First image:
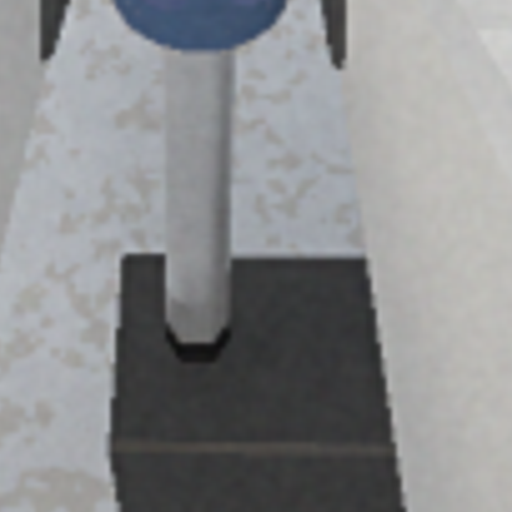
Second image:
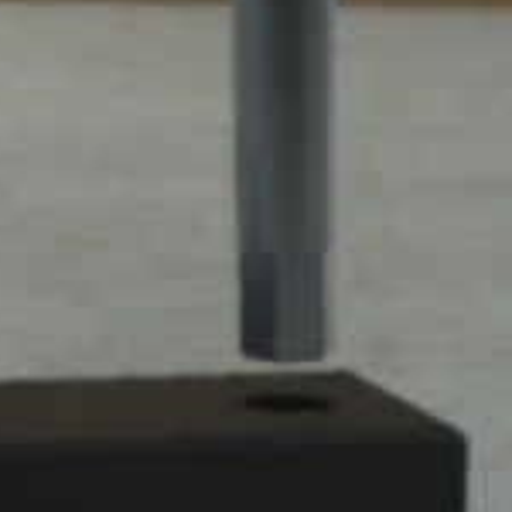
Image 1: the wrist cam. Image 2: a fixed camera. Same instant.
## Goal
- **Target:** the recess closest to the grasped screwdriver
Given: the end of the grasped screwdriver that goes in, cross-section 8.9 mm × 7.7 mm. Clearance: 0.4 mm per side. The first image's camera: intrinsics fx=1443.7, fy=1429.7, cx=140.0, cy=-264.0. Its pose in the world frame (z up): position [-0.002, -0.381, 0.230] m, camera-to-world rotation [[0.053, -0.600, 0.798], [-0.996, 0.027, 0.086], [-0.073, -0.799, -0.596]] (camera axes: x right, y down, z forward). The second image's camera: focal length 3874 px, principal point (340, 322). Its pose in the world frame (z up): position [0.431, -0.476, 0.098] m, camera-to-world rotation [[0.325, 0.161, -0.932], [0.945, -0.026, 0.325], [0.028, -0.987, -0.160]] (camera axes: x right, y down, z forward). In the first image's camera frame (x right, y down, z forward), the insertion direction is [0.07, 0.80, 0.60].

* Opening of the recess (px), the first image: (198, 335)
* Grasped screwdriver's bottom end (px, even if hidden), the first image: (196, 320)
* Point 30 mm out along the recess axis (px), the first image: (186, 211)
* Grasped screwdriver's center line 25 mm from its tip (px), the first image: (197, 210)
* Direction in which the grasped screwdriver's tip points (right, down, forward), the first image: [0.02, 0.82, 0.57]
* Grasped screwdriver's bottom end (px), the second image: (287, 355)
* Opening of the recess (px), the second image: (287, 403)
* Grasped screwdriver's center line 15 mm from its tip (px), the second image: (285, 187)
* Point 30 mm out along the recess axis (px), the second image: (296, 64)
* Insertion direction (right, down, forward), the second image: [-0.03, 0.99, 0.16]
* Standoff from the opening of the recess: 4 mm
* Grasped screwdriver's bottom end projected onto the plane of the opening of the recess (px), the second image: (286, 402)
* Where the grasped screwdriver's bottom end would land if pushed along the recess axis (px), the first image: (198, 336)
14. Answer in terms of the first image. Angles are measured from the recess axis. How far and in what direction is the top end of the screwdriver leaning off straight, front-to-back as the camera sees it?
2° away from the camera
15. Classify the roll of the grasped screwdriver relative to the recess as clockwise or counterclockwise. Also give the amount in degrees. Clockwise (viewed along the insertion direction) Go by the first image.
0°
